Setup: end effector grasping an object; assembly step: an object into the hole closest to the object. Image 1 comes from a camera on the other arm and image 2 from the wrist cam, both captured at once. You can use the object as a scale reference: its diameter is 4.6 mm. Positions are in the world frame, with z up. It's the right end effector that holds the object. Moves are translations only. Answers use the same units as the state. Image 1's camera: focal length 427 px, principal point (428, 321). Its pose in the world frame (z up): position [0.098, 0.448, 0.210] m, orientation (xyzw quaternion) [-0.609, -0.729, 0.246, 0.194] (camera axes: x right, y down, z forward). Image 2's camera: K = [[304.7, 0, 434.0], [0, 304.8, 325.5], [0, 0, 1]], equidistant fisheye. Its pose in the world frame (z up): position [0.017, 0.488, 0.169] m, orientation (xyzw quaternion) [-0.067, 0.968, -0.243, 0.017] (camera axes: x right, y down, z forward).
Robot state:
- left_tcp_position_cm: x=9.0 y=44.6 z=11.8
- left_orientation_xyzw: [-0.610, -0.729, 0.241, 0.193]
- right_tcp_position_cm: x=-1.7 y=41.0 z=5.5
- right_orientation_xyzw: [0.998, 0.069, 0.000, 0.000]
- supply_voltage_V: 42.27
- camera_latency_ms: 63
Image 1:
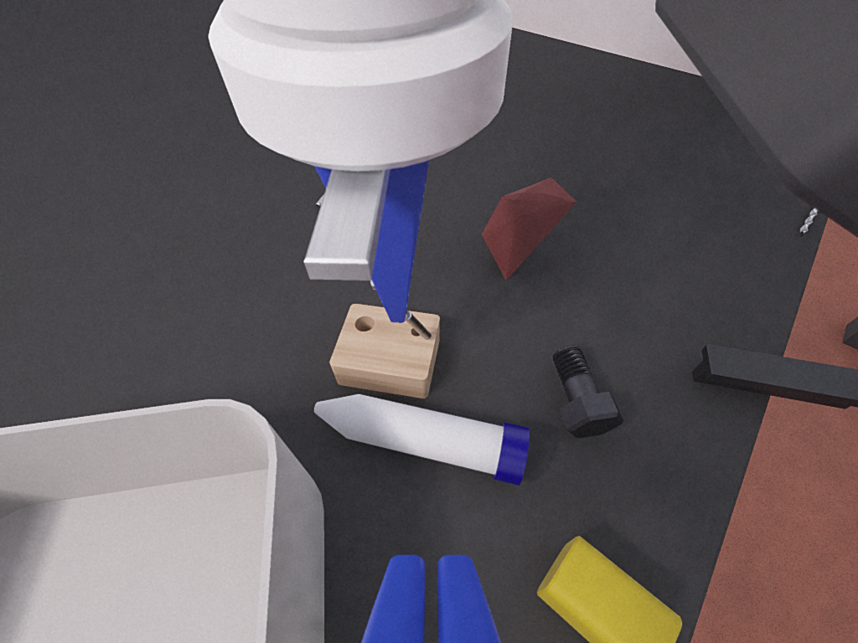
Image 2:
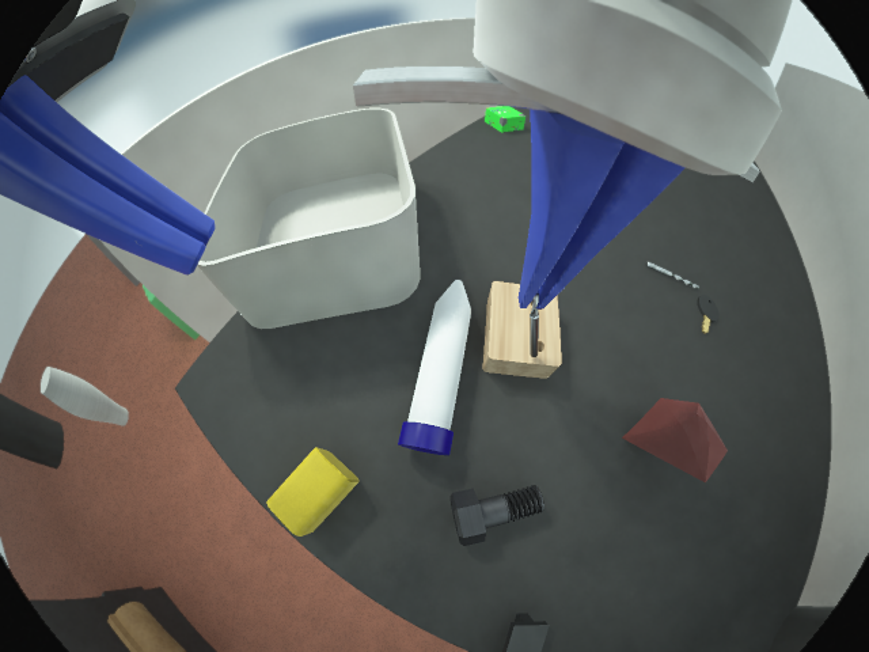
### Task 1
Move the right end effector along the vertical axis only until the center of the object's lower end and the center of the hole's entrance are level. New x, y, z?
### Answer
x=-1.7 y=41.0 z=5.2
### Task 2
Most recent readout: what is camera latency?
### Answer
63 ms
